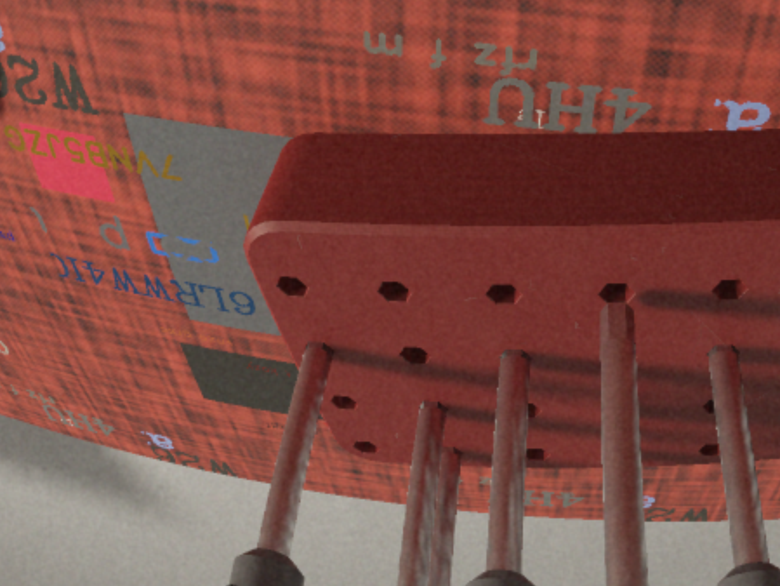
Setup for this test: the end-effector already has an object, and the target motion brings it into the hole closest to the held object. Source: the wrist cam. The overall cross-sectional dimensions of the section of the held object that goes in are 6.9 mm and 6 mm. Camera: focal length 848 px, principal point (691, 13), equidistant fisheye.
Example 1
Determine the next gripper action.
It's lined up and straight, so slide it straight in.
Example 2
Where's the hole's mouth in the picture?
(616, 294)
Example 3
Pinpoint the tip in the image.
(617, 309)
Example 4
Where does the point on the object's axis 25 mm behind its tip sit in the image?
(620, 411)
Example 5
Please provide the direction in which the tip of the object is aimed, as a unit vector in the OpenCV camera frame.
[-0.08, -0.52, 0.85]
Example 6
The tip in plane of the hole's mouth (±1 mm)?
no
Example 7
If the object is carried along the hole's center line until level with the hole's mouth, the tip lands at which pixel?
(616, 294)
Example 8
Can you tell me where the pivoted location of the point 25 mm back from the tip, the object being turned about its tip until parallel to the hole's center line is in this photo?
(620, 411)
